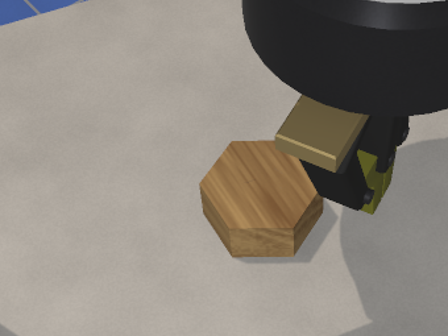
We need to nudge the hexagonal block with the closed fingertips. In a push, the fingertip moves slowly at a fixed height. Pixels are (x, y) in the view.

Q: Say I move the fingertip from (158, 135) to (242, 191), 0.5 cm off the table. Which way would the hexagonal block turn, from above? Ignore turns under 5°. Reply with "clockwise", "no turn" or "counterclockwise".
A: no turn
